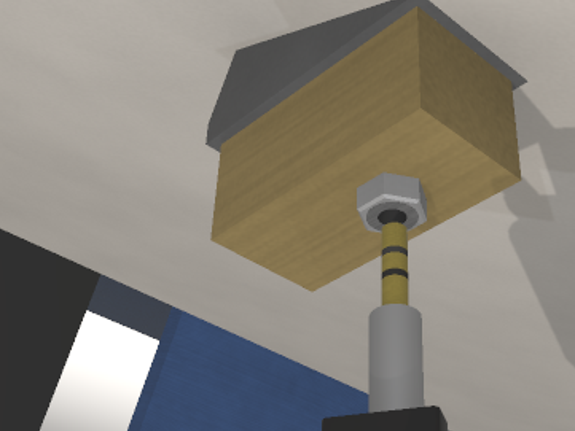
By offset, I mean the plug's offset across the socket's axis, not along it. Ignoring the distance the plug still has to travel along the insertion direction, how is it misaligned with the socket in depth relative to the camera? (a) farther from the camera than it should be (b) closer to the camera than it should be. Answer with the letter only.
b

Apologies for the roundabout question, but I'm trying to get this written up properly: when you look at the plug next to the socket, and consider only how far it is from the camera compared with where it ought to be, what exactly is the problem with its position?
It's too close to the camera
